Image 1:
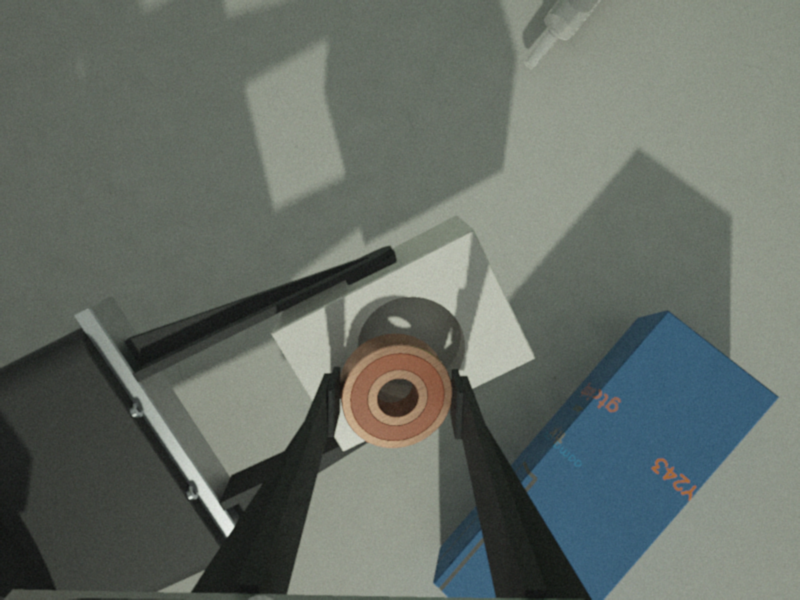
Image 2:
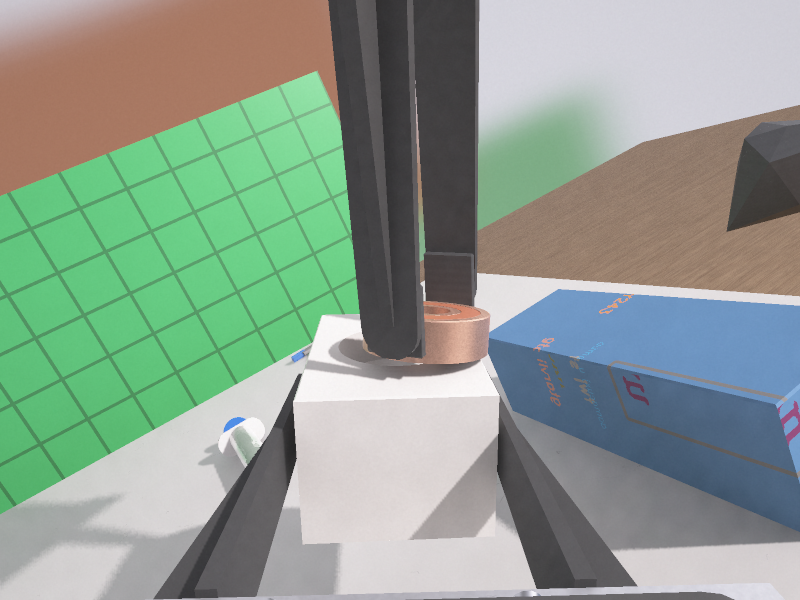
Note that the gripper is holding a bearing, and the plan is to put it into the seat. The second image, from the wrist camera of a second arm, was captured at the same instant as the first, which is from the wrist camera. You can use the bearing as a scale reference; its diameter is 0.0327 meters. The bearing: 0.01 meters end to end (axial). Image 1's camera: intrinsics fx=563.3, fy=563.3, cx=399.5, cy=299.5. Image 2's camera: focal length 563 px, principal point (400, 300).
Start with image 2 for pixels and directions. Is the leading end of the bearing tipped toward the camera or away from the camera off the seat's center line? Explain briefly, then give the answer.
If it were straight, the bearing would be seen about 71° from end-on
It's seen about 77° from end-on
Its rear end leans 77 - 71 = 6° away from the camera, so its leading end points toward the camera
So: toward
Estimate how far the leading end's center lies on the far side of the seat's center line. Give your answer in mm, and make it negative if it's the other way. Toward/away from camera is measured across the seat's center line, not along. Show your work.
Image 2: leading end at (424, 348), seat at (398, 344)
Image 1: leading end at (392, 383), seat at (411, 348)
Let g be the gap along the axis, d the offset away from image 2's camera, and s the offset to the right in image 2
s ≈ 7.3 mm
In image 2 it looks -1.1 mm out along the axis: 0.95 g + 0.33 d - 0.01 s = -1.1
In image 1 it looks -7.5 mm across the axis (right is positive): 0.97 d + 0.25 s = -7.5
Solving: g = 2.3 mm, d = -9.6 mm
So: -9.6
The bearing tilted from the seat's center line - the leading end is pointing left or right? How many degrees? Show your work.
Leading end at (424, 348)
10 mm back along its center line: (426, 310)
If it were straight, that would be at (424, 311)
The difference has a component of 2.2 px right
At about 3.86 px/mm, that's 2.2 / 3.86 = 0.6 mm
Its rear end leans asin(0.6 / 10) = 3° that way, so its leading end points left
So: left, 3°
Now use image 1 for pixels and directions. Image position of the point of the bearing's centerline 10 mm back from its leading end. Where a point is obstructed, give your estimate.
(397, 397)
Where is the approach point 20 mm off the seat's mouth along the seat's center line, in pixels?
(415, 374)
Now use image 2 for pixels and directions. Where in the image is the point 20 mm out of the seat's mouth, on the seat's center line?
(396, 274)
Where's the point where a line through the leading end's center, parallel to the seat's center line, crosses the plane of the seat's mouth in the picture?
(424, 356)
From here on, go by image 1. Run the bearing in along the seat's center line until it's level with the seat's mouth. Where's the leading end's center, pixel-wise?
(392, 381)
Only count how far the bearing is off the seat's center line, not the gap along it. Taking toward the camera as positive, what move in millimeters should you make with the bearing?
9.9 mm
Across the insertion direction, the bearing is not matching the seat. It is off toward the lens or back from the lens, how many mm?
Back from the lens, 9.9 mm.
